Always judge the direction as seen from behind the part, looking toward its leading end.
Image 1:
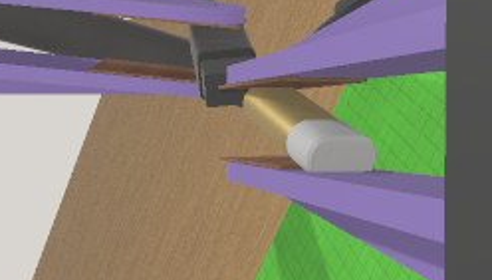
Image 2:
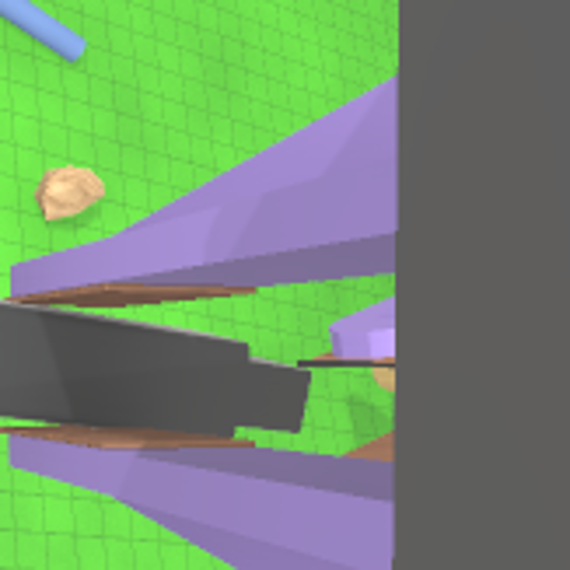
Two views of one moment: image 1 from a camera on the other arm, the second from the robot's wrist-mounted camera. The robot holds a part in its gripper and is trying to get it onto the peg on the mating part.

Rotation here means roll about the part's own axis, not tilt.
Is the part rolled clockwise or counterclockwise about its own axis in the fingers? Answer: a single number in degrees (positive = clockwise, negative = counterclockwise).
+9
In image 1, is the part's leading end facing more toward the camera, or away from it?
Toward
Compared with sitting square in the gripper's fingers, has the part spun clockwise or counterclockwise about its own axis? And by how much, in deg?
9° clockwise
